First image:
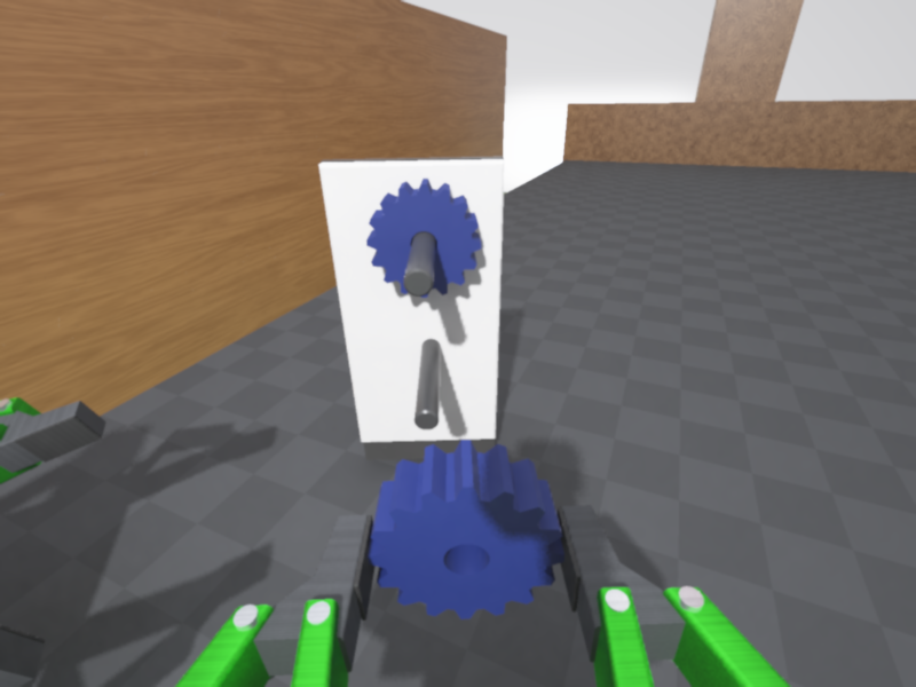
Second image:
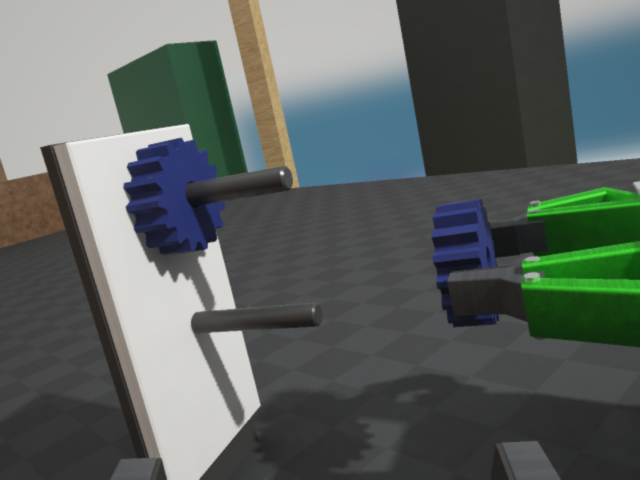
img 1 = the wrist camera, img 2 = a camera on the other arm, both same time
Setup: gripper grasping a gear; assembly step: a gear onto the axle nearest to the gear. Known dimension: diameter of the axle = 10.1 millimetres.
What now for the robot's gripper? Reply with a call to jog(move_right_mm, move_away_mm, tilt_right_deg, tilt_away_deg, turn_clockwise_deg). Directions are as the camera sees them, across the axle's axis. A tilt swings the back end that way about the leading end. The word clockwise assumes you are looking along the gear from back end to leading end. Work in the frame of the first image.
jog(-12.9, 12.3, 1, 1, 0)
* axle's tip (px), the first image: (426, 421)
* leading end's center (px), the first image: (464, 508)
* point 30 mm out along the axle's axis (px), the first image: (423, 477)
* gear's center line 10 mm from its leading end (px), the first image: (465, 538)
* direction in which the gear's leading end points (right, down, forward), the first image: [-0.01, -0.46, 0.89]
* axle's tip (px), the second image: (318, 314)
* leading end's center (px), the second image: (447, 265)
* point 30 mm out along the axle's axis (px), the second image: (387, 309)
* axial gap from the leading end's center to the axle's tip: 53.7 mm
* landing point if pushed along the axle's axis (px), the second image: (323, 277)
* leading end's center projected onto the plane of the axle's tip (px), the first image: (459, 396)
